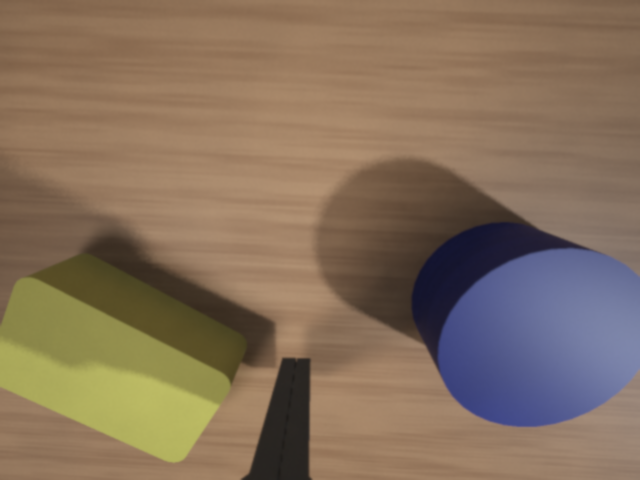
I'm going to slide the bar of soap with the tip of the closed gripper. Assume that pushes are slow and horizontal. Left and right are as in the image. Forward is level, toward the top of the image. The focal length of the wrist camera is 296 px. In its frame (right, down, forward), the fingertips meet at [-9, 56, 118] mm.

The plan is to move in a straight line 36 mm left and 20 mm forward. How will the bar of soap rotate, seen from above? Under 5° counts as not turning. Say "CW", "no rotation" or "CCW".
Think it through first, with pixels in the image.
The push goes from [296, 382] to [201, 337].
In the image, it goes mostly left.
The center of mass is at [128, 358].
The push's line passes above the center of mass.
Pushing left, above the center of mass, turns it counterclockwise.
Answer: CCW
